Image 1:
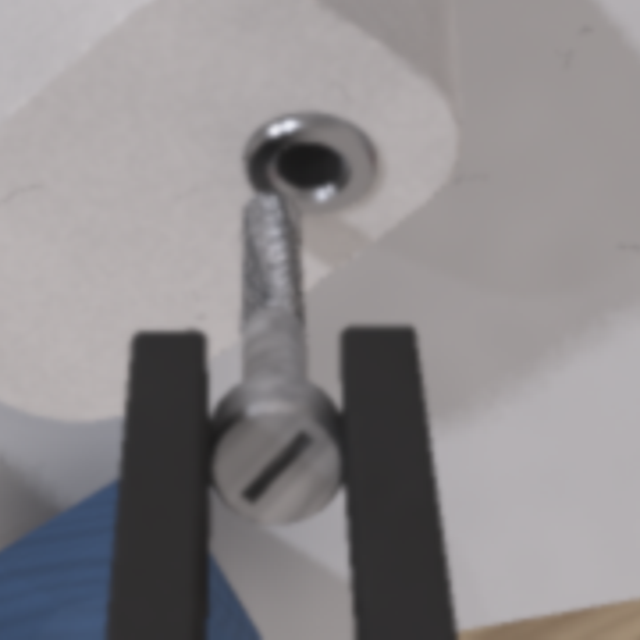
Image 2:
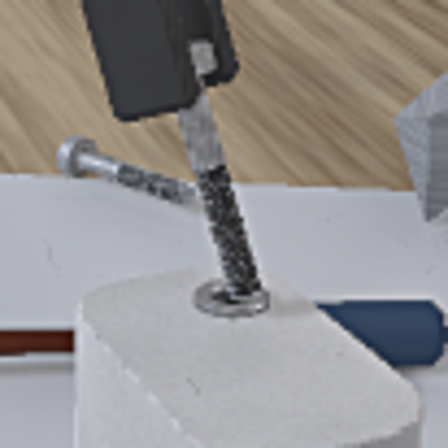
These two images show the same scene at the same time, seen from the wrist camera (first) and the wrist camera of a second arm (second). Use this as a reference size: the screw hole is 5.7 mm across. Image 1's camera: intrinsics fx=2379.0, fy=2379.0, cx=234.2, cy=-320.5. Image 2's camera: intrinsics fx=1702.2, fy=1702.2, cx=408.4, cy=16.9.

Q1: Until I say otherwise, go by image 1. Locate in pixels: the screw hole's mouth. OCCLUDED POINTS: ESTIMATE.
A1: [309, 171]
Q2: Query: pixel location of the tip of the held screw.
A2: [270, 216]
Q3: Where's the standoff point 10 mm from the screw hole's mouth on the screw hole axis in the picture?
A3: [308, 265]
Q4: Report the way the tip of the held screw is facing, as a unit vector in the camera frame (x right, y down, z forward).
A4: [0.00, -0.25, 0.97]
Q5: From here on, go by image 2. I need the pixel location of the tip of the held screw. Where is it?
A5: [246, 294]
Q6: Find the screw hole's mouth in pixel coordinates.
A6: [232, 293]
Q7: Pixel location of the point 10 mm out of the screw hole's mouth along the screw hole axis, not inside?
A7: [234, 228]
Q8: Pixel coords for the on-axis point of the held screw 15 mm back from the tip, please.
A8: [217, 193]
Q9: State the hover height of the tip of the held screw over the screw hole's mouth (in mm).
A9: 1.9 mm
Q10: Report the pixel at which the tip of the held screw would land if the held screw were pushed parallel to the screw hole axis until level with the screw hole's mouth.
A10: [245, 306]
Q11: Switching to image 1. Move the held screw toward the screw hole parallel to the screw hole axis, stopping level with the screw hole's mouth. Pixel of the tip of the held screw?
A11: [271, 199]
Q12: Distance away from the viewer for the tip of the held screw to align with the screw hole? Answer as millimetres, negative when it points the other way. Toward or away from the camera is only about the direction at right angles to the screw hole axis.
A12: -3.4
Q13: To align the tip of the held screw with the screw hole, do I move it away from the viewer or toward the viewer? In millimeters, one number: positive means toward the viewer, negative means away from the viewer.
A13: 3.4
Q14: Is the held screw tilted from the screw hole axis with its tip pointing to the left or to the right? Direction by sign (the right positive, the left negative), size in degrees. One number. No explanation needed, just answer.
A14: -2
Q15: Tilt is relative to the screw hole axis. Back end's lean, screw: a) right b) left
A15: a
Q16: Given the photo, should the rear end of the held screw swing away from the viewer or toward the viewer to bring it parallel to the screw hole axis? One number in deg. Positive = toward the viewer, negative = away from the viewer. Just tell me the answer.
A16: -20
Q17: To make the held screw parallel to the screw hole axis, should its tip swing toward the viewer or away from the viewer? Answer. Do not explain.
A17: Toward
